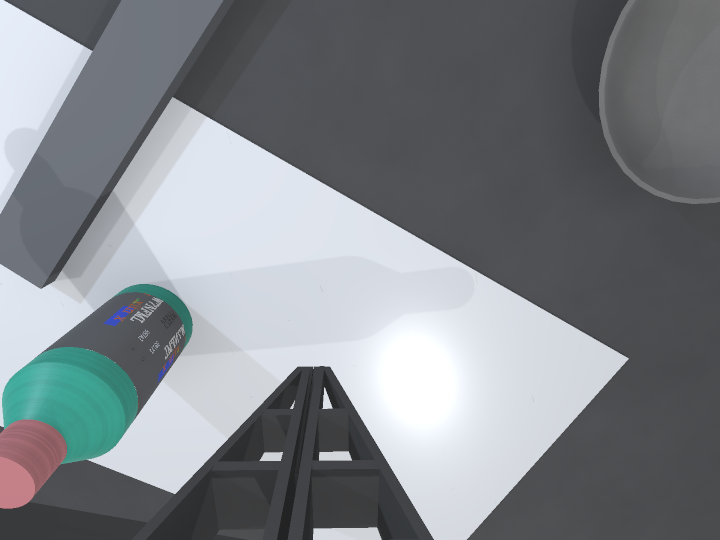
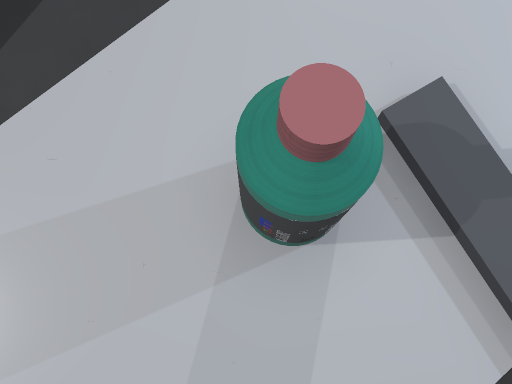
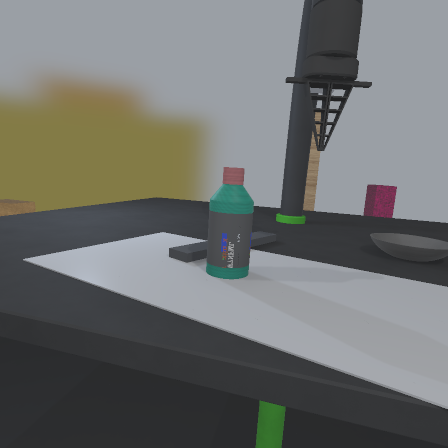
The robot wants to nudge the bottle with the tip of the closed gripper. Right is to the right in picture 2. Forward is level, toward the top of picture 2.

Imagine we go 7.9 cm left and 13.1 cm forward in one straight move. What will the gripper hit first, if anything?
Nothing
